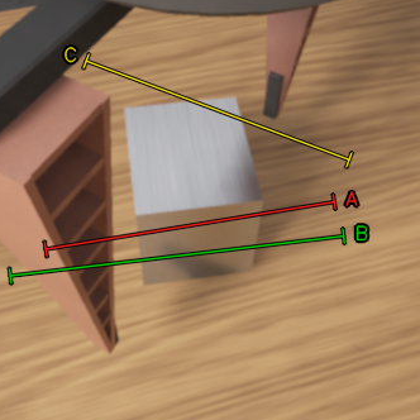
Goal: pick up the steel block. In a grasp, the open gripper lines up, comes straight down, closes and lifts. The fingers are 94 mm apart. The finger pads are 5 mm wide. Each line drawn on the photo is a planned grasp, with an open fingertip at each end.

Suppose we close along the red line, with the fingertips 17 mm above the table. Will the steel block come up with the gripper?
Yes.
